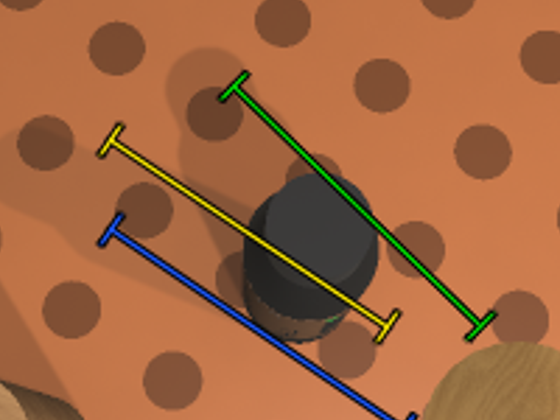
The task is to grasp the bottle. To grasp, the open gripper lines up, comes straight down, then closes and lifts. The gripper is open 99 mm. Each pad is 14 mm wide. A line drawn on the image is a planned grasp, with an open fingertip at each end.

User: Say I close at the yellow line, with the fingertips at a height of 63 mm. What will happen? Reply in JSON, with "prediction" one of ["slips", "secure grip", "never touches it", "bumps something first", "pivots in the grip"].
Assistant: {"prediction": "secure grip"}
